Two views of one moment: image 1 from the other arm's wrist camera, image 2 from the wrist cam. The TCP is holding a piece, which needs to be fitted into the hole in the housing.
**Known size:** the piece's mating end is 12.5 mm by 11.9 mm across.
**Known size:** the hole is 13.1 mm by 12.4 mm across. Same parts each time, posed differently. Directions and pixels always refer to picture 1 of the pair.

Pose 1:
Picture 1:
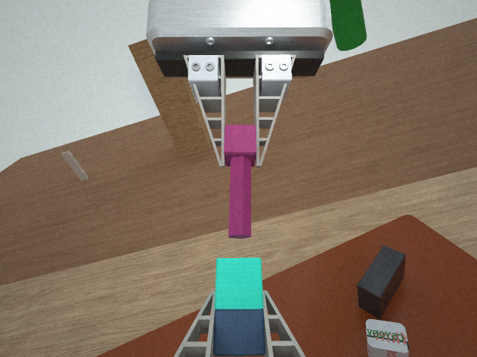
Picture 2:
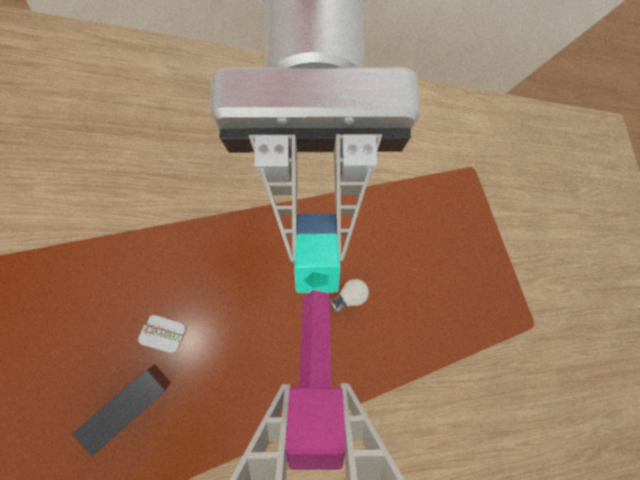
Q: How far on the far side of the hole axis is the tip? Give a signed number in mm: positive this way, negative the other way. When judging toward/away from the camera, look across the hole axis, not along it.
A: -2

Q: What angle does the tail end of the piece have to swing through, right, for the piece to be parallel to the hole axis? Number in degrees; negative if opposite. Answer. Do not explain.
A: -1

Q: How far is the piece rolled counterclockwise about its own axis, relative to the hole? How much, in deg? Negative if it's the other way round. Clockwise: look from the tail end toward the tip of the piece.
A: 0

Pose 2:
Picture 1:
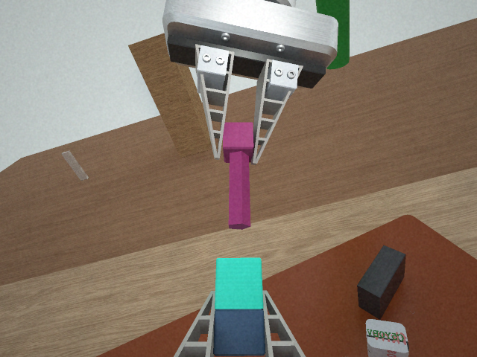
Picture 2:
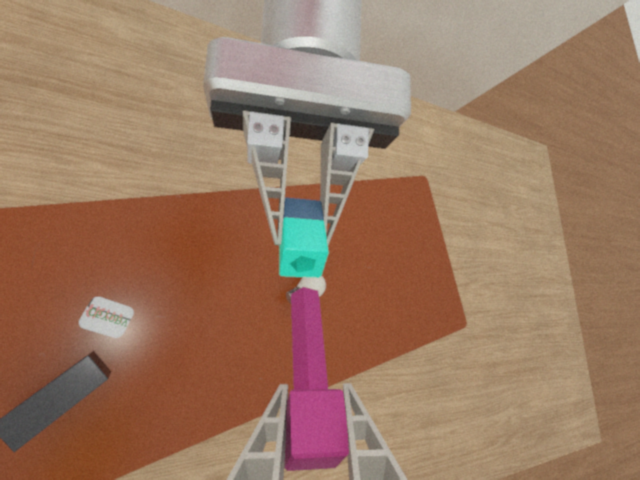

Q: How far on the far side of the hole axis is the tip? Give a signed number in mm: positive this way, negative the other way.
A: 0

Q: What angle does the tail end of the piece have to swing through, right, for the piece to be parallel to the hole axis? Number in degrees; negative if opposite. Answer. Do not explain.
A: 0

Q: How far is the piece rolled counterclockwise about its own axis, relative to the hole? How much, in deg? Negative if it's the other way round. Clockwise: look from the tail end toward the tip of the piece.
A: 0

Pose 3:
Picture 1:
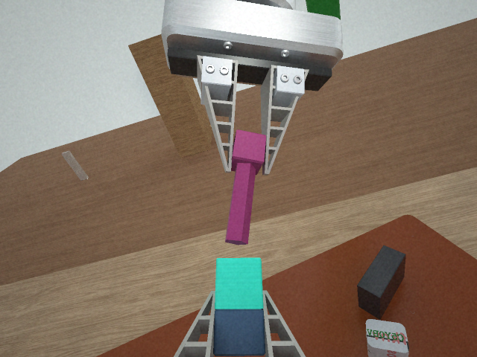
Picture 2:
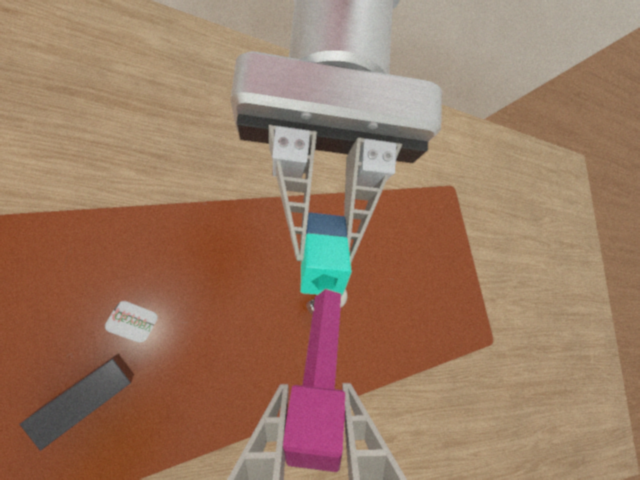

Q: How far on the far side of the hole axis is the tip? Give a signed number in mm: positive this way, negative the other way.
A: -1

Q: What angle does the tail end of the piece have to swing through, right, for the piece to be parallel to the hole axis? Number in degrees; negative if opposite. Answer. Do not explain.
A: -7

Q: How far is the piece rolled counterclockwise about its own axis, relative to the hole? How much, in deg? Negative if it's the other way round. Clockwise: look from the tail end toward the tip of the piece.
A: 9

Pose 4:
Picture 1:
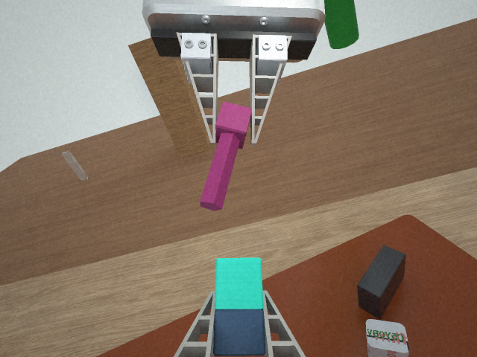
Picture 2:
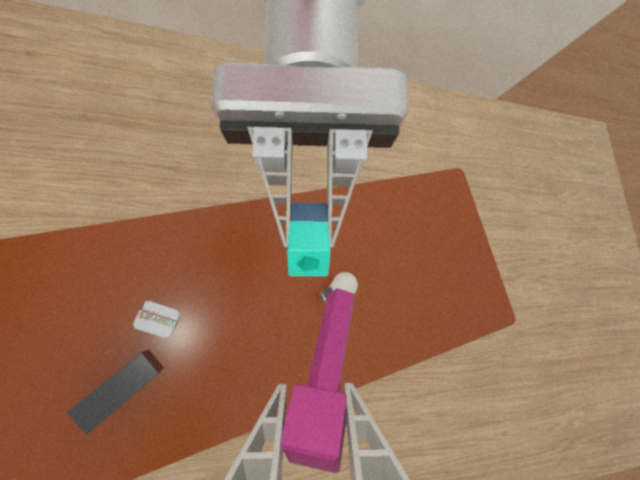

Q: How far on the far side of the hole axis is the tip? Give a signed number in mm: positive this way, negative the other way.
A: -8

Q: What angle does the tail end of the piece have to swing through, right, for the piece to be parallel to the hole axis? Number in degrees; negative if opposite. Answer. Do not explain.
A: -13

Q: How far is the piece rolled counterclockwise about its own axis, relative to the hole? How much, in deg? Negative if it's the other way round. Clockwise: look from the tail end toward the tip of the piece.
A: 6
